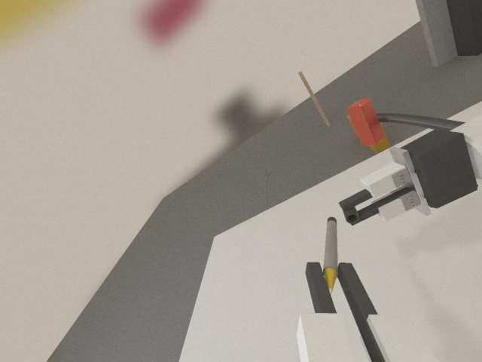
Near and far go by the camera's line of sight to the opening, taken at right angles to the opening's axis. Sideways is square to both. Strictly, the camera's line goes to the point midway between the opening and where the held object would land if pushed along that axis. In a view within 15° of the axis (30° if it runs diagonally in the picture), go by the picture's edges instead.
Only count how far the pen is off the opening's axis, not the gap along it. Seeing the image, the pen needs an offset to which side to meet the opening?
The right

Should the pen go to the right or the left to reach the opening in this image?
The right

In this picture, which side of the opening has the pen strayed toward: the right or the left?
It has strayed toward the left.

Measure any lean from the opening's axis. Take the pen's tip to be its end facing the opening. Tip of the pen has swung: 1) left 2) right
2

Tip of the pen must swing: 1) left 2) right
1

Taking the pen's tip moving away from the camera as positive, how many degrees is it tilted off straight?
16°

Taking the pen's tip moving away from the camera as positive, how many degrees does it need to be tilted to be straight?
-16°

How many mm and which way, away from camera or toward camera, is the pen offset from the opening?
25.7 mm toward the camera.

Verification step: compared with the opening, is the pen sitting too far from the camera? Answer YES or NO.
NO
